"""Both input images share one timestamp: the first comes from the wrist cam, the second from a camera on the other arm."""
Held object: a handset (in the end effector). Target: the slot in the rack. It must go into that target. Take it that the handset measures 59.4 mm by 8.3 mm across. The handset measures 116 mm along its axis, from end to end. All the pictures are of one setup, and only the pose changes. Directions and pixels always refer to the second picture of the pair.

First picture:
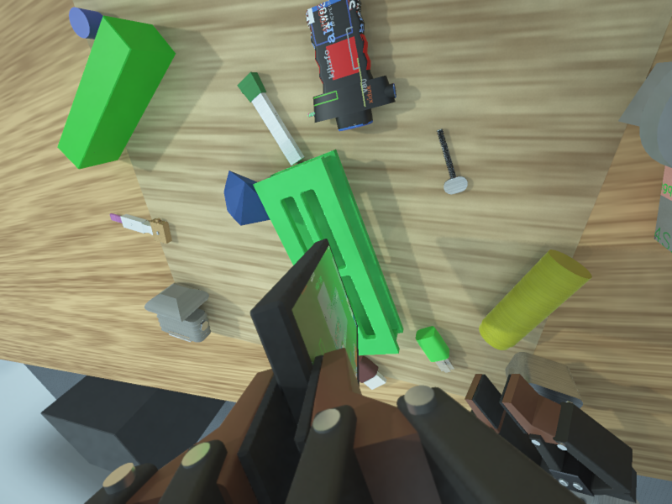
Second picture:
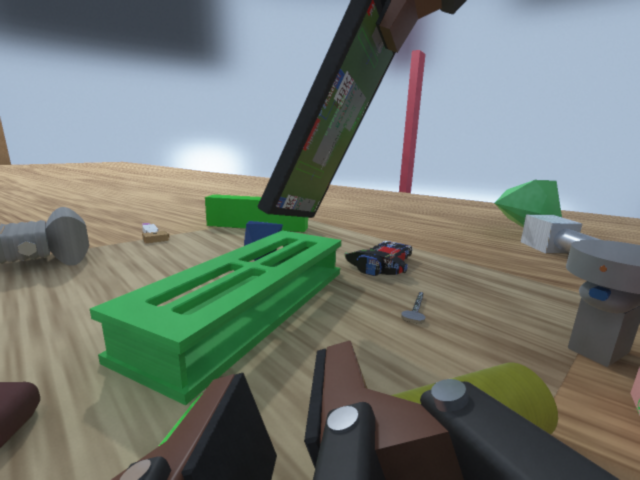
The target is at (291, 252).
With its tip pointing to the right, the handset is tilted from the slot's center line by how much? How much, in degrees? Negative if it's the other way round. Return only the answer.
-25
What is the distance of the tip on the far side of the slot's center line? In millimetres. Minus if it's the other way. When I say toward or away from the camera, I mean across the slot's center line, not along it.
-26.9
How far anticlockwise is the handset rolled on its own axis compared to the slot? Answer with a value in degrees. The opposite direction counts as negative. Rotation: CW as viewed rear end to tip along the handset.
0
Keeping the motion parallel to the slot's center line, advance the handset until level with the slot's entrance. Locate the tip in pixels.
(288, 265)

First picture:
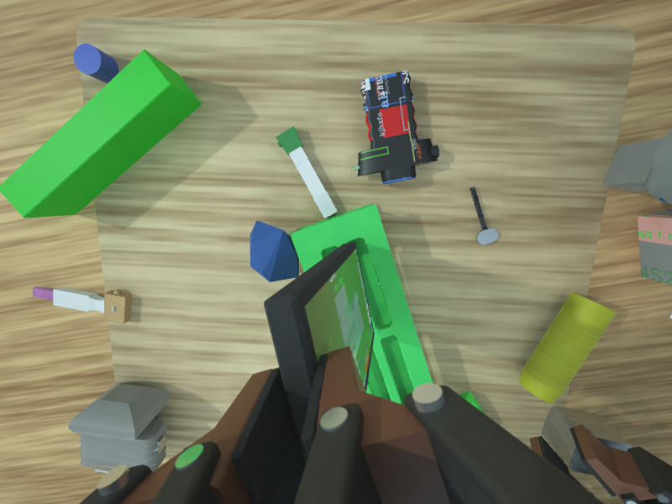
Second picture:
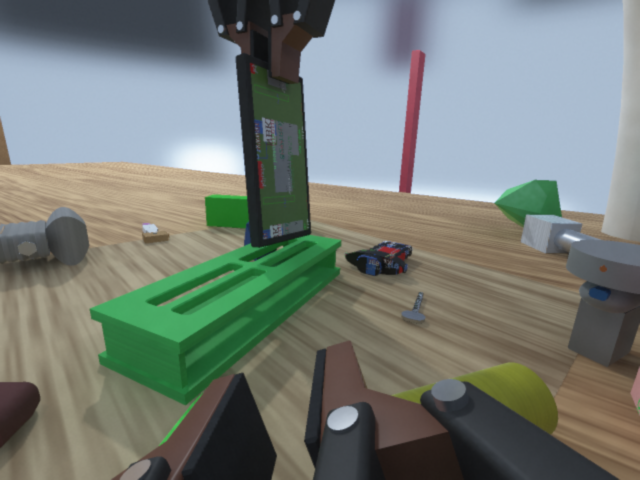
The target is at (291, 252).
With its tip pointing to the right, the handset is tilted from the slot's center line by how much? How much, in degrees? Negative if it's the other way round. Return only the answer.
4
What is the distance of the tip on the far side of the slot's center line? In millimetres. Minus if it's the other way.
5.4
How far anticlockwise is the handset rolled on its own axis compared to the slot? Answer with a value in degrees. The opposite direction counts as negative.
-6
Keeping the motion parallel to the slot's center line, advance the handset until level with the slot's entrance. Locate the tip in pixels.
(284, 249)

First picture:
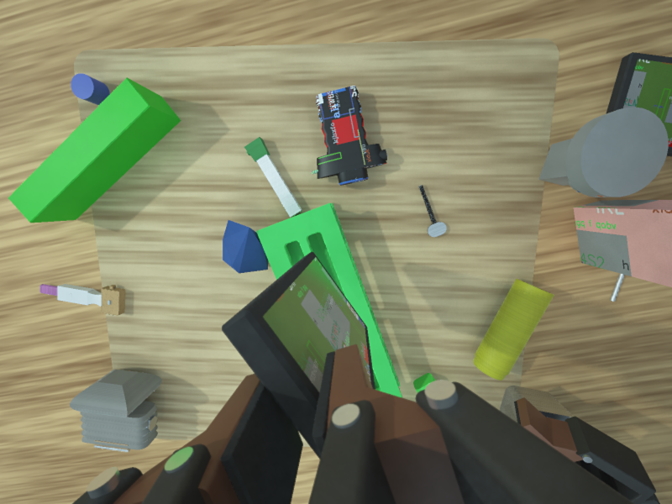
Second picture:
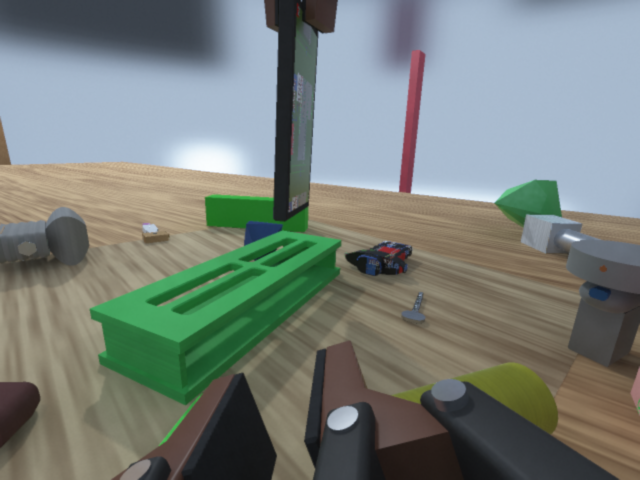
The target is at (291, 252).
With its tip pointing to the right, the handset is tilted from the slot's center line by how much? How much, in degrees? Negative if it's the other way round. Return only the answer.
-2
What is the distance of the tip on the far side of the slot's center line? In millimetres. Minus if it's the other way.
-8.0
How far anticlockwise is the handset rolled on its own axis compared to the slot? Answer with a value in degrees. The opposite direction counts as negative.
15
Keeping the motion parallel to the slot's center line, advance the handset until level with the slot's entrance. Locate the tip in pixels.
(292, 255)

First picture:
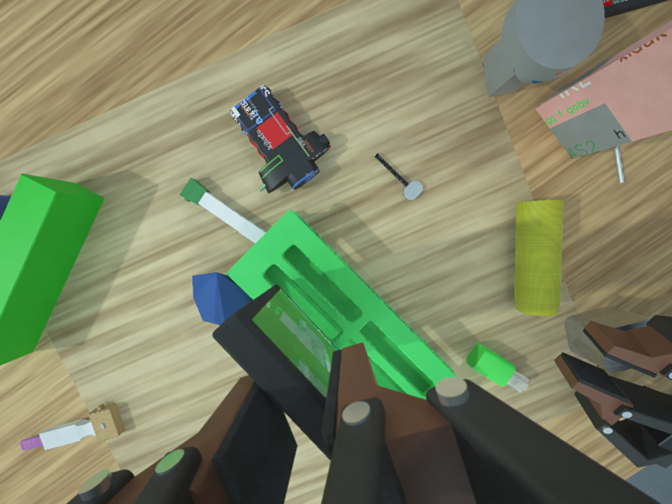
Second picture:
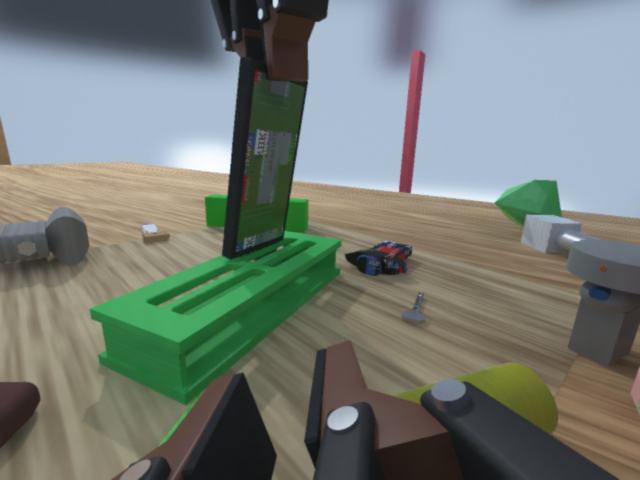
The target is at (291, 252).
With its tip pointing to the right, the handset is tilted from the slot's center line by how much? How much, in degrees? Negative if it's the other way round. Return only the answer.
-8
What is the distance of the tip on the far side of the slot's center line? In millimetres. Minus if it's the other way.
6.5
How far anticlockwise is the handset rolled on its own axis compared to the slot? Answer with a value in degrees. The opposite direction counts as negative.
-2
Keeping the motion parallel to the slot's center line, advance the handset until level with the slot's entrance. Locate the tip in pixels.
(255, 249)

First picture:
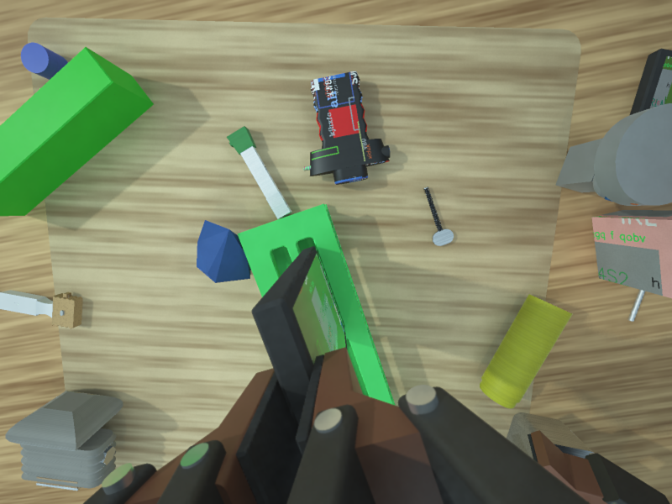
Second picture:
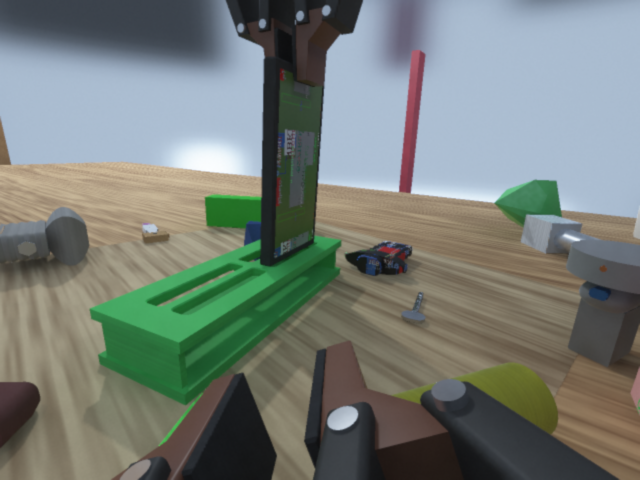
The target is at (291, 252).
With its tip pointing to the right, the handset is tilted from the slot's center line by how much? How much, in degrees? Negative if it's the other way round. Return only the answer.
-2
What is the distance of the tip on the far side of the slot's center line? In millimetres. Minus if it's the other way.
-4.4
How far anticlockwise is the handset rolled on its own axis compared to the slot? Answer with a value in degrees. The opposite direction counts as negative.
0
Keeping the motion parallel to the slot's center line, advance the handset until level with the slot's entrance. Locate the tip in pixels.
(289, 254)

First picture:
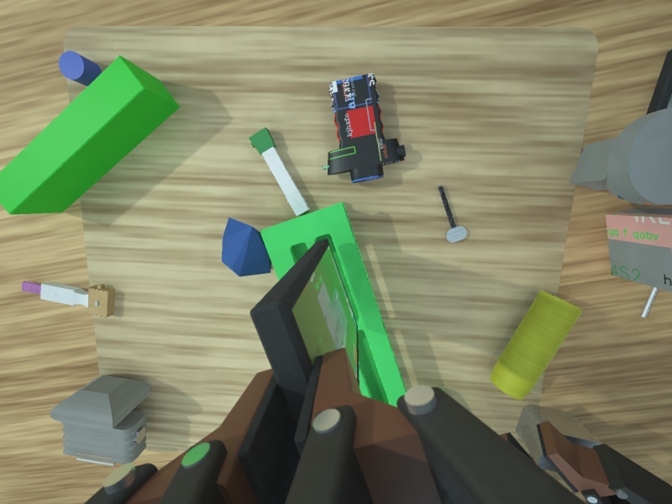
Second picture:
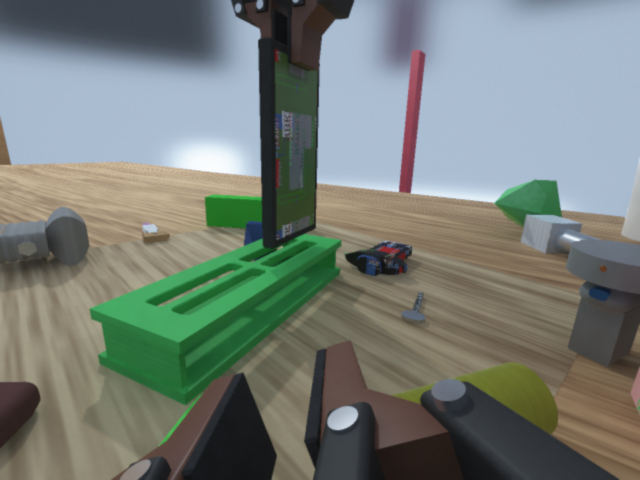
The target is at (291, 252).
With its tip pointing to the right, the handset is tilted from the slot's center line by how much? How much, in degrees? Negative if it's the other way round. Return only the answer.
0
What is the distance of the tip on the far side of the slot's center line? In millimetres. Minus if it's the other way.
0.0
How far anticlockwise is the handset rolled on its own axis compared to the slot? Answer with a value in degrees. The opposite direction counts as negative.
0
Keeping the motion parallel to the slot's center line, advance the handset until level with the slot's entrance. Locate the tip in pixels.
(291, 252)
